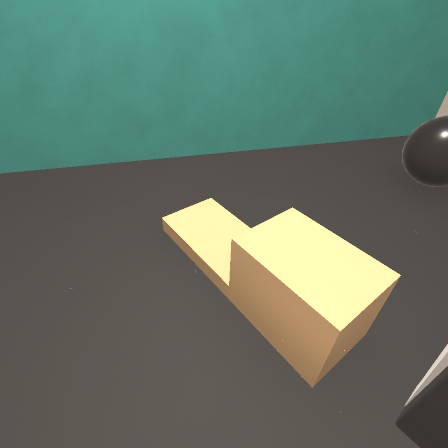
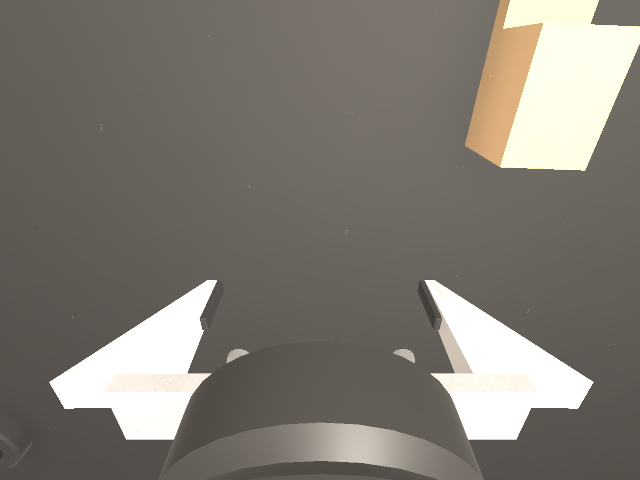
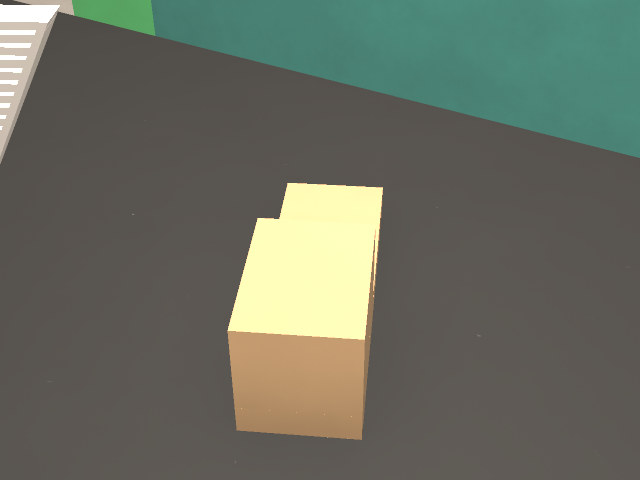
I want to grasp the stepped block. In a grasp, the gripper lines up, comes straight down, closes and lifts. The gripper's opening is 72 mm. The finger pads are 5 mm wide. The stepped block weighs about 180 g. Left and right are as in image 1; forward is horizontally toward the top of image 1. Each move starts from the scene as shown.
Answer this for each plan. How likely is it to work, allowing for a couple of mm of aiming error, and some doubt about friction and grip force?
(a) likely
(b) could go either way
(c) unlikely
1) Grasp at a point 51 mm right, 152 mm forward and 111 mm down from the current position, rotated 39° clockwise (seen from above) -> c
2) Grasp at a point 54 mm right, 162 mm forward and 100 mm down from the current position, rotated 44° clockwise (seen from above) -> c
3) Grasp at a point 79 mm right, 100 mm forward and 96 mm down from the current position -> a
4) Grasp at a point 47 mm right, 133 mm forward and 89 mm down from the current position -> a
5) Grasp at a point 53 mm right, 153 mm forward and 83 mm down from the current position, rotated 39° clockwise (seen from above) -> c
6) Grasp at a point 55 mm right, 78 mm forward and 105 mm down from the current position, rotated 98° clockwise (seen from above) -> c
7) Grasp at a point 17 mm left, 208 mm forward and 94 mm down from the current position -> c
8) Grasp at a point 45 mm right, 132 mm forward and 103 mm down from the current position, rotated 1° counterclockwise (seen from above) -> a
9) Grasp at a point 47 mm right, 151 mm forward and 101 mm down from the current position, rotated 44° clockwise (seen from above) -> c
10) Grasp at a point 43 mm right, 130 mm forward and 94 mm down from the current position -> a
